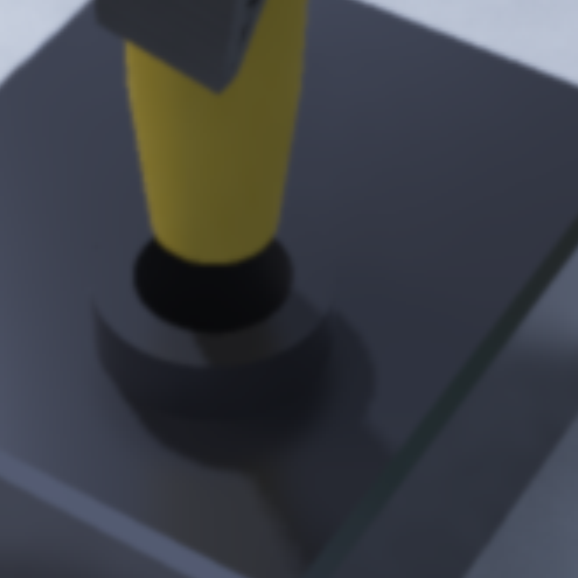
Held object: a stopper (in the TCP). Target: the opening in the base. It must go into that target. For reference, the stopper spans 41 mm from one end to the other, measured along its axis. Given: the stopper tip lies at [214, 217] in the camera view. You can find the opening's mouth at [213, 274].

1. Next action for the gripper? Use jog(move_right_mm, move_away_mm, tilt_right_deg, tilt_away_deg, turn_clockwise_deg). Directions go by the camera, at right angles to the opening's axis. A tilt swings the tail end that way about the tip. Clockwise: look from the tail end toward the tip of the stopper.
jog(-0.2, 0.1, 0, 0, 0)
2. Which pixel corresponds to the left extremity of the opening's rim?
[132, 274]
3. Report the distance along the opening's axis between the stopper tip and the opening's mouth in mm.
10 mm
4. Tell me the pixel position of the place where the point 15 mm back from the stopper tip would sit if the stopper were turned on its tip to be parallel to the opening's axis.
[214, 121]
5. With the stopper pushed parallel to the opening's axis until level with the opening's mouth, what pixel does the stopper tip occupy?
[215, 275]
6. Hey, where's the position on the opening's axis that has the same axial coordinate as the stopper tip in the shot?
[212, 216]
